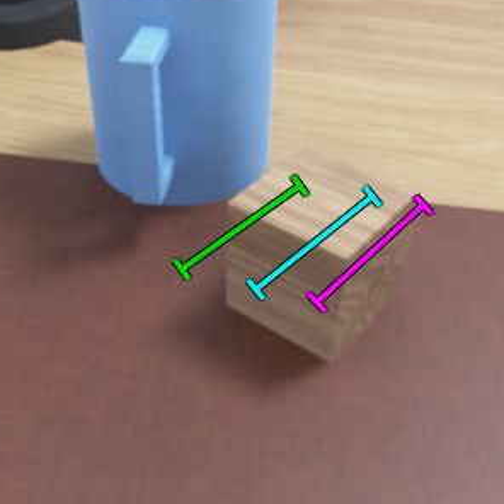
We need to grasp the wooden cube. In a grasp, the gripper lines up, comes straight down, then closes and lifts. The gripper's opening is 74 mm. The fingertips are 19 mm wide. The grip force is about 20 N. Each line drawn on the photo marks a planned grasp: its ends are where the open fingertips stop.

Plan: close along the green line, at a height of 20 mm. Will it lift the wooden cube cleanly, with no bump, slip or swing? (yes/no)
no
